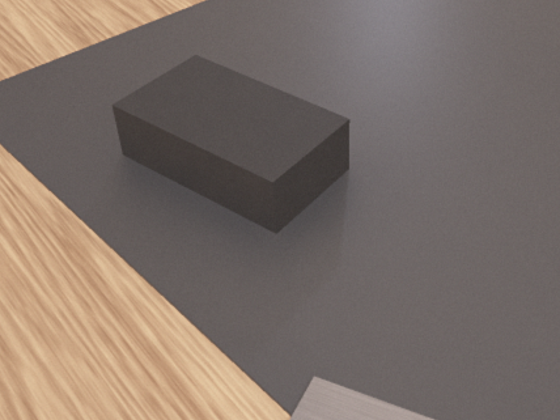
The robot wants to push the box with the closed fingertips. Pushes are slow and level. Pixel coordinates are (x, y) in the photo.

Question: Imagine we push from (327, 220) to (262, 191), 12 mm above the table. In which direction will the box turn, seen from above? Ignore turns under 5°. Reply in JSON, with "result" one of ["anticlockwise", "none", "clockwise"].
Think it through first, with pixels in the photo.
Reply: In the photo, it goes mostly left.
The center of mass is at (233, 137). Projected to the push's height, it's at (232, 133).
The push's line passes below the center of mass.
Pushing left, below the center of mass, turns it clockwise.
Answer: {"result": "clockwise"}
